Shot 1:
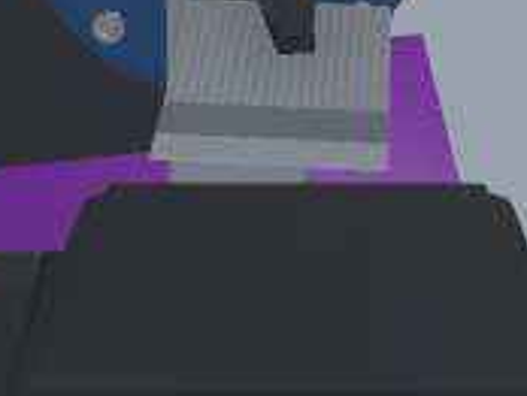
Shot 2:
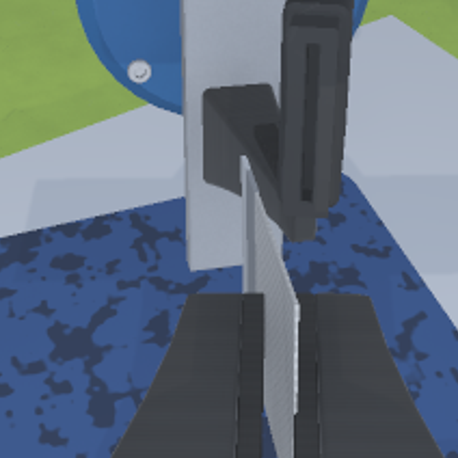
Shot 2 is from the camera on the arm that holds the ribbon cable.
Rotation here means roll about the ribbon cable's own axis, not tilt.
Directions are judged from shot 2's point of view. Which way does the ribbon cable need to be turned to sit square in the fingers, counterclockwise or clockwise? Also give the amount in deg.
0°
